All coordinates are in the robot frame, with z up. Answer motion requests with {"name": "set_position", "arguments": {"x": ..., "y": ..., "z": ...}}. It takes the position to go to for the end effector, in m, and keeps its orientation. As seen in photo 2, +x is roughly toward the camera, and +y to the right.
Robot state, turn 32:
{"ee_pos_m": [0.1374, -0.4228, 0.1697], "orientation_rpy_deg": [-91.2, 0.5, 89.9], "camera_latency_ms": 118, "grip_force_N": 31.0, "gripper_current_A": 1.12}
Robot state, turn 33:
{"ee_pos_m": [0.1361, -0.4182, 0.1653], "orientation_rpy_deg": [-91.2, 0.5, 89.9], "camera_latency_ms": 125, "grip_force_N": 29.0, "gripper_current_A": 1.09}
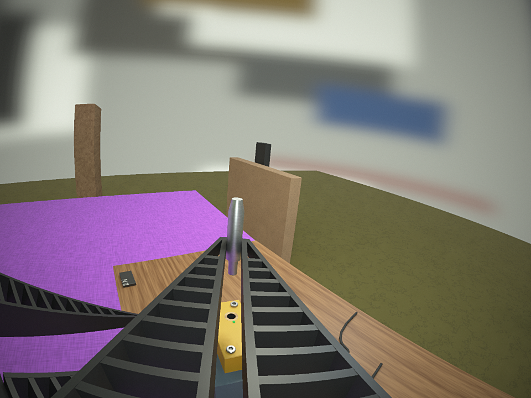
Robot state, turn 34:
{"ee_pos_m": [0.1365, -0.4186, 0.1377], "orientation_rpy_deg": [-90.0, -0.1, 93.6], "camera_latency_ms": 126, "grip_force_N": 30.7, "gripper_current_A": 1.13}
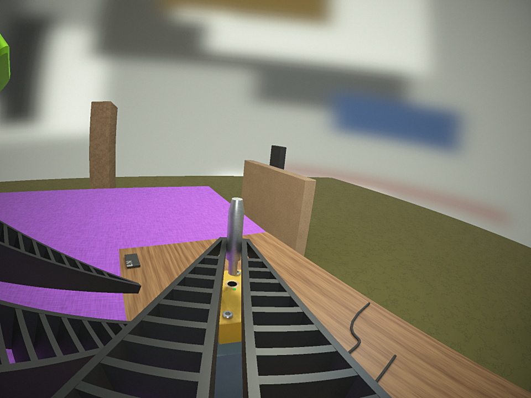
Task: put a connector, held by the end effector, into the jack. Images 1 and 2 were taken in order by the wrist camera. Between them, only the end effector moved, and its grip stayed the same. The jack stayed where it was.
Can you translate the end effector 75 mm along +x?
{"name": "set_position", "arguments": {"x": 0.2115, "y": -0.4186, "z": 0.1377}}
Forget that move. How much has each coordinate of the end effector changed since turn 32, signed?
[-0.0009, 0.0042, -0.0320]
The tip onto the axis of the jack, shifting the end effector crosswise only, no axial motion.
{"name": "set_position", "arguments": {"x": 0.1366, "y": -0.4185, "z": 0.1377}}
